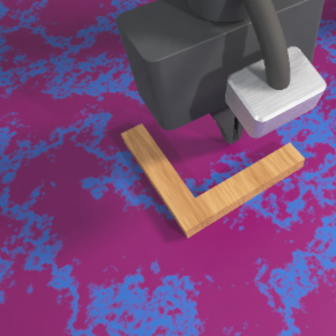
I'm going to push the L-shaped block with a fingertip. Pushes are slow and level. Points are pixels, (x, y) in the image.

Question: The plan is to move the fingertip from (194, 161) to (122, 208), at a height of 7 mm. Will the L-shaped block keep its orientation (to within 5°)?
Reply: No
